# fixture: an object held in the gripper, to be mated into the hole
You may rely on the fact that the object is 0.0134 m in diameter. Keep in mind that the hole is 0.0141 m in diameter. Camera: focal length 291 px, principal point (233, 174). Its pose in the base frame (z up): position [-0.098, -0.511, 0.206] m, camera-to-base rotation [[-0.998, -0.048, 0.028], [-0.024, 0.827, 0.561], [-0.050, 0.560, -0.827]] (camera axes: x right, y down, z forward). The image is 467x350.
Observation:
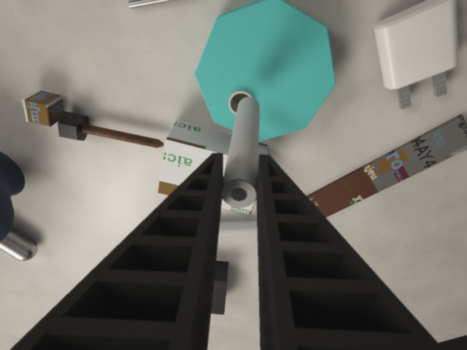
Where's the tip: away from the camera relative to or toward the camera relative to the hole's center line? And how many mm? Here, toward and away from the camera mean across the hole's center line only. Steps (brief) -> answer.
Tip at (248, 107), hole at (241, 103)
Gap along the axis ≈ 14.9 mm
Pushed straight in, it lands at (248, 99)
Its miss has a component of 4.9 px toward the camera
Scale that way ≈ 1.49 px/mm
Offset = 4.9 / 1.49 = 3.3 mm
=> 3.3 mm toward

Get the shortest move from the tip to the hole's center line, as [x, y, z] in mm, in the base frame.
[5.0, 3.3, 0.0]

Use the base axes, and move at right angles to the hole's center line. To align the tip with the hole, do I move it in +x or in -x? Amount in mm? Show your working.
Move right ≈ -5.0 mm, along [-1.00, 0.00, 0.00]
Move away from the camera ≈ 3.3 mm, along [0.00, 1.00, 0.00]
x: -5.0 × -1.0 + 3.3 × 0.0 = 5.0 mm
=> 5.0 mm +x

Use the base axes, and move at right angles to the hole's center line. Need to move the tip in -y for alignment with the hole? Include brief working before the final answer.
Move right ≈ -5.0 mm, along [-1.00, 0.00, 0.00]
Move away from the camera ≈ 3.3 mm, along [0.00, 1.00, 0.00]
y: -5.0 × 0.0 + 3.3 × 1.0 = 3.3 mm
=> no

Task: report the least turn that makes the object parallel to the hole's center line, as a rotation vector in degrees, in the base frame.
[0, -2, 0]

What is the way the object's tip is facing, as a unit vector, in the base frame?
[-0.04, 0.00, -1.00]

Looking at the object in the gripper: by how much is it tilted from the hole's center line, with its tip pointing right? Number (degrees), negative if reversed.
2

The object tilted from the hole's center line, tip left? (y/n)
no
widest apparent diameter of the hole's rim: 21 px
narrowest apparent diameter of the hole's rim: 21 px
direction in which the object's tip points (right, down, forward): [0.09, -0.56, 0.82]
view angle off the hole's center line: 20 degrees
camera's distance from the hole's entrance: 19.6 cm
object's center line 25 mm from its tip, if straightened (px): (248, 124)
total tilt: 2 degrees
